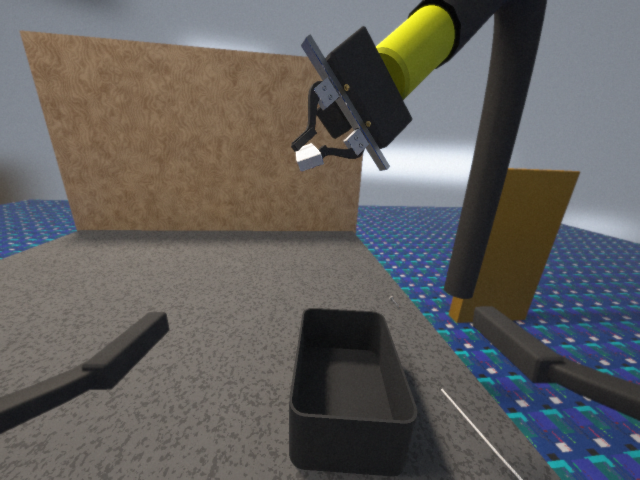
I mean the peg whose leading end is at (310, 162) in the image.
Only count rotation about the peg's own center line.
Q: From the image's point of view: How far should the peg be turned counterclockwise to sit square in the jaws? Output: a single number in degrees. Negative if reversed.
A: 20
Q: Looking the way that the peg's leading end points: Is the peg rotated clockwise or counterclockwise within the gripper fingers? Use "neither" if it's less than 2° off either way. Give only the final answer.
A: counterclockwise
